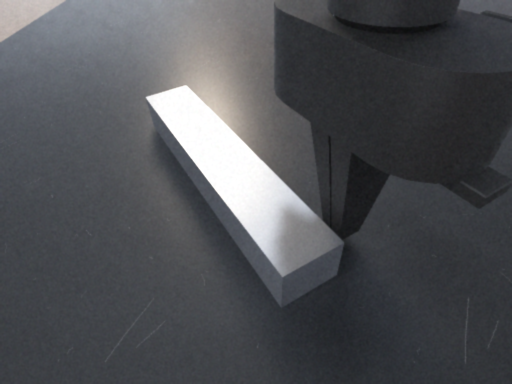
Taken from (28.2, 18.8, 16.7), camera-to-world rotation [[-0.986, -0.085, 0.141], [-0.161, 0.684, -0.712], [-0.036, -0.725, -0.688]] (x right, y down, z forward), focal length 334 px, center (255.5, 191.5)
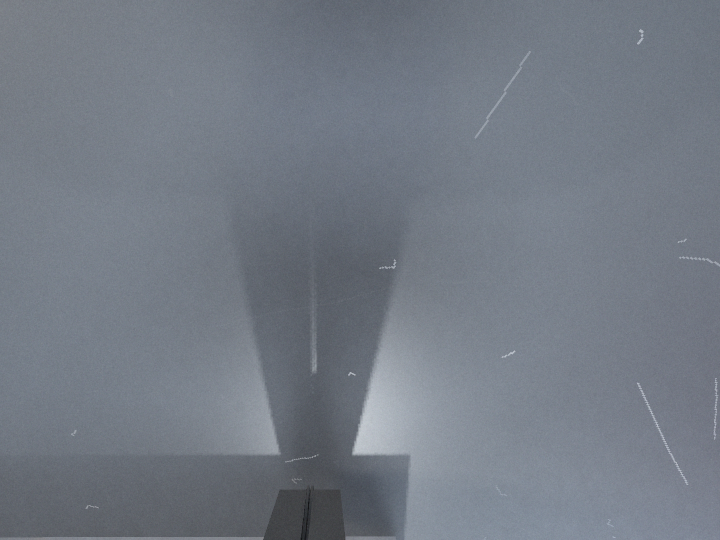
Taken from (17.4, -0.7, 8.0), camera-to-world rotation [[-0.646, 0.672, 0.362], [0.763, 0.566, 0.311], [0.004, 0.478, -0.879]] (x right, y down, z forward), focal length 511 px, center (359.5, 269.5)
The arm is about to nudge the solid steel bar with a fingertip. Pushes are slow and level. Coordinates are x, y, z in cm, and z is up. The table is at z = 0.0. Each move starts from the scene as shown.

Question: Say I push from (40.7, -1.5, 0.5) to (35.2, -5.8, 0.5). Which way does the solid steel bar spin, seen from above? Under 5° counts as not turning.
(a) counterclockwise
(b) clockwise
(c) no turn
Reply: b

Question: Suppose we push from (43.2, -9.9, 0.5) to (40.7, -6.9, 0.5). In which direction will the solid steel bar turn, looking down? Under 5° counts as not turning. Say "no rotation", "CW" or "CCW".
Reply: no rotation

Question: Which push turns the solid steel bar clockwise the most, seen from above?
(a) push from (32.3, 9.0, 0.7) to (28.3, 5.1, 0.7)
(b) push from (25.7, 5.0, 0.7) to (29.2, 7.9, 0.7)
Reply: (b)
